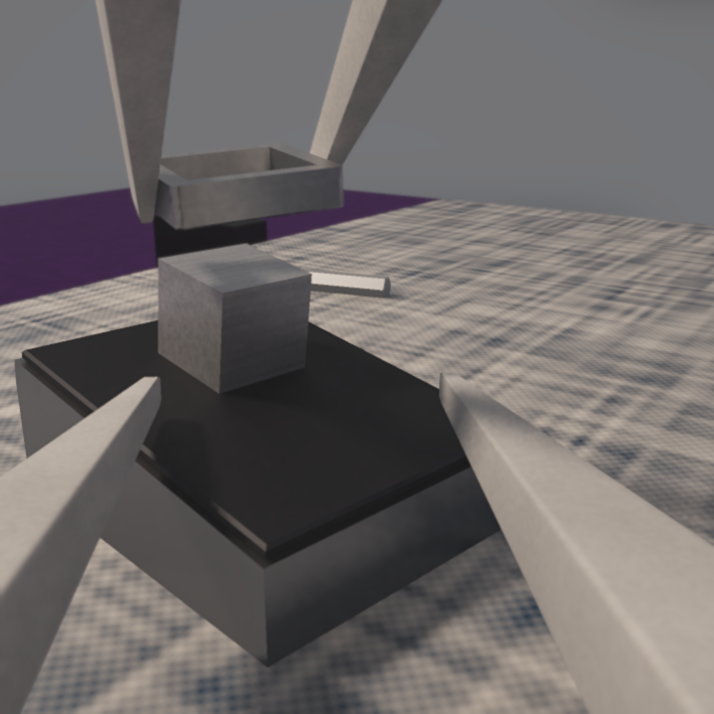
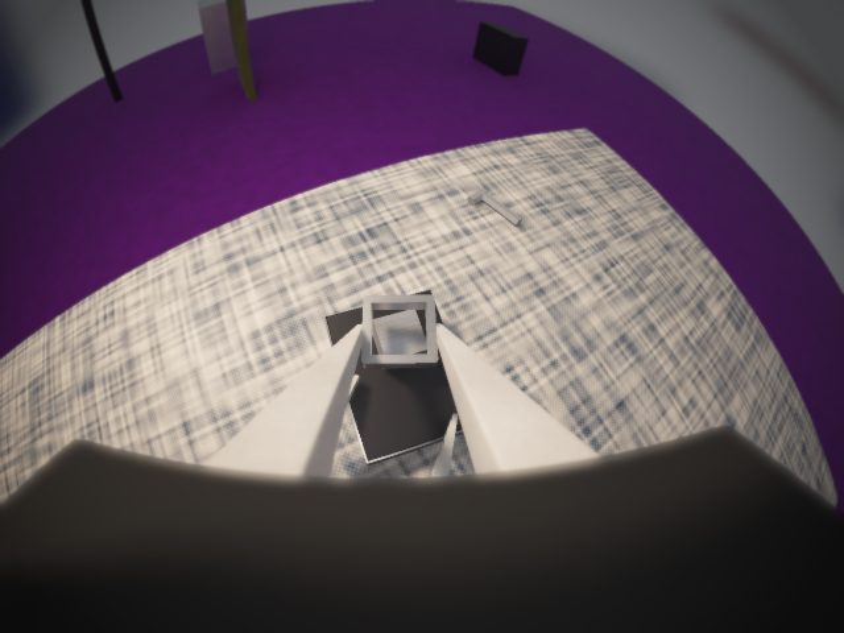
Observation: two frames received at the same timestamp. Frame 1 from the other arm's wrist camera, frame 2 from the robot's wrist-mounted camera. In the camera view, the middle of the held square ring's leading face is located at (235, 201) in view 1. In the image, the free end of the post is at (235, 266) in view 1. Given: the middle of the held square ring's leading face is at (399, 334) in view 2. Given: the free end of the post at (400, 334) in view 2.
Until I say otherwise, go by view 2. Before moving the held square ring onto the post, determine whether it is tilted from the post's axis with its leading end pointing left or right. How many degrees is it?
Right, 7°
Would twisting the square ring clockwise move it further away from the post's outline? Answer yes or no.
Yes
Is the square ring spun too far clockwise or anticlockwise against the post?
clockwise
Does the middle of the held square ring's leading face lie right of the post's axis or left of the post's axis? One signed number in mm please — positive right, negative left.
-0.6
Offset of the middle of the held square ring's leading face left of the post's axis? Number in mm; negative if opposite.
0.6
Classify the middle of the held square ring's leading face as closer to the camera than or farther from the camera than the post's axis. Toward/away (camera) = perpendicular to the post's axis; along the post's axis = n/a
Closer
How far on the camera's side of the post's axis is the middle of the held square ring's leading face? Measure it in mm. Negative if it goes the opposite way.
4.6
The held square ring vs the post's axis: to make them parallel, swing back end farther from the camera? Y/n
No
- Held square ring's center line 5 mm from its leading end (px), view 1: (232, 171)
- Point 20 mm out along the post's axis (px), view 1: (239, 152)
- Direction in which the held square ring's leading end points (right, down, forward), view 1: [0.03, 0.92, 0.39]
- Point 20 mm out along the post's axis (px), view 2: (406, 317)
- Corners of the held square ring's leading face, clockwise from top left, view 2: (364, 303), (432, 302), (436, 367), (363, 368)
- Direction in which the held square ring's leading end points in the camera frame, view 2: [-0.05, 0.43, 0.90]
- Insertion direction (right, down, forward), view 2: [-0.16, 0.35, 0.92]
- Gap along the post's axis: 12.9 mm
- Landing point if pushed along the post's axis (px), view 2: (396, 343)
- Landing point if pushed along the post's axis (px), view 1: (232, 274)
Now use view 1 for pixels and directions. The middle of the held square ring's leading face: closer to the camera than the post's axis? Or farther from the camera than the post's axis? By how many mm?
Closer, 4.6 mm
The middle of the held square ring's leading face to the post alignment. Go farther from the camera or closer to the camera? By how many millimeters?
Farther, 4.6 mm
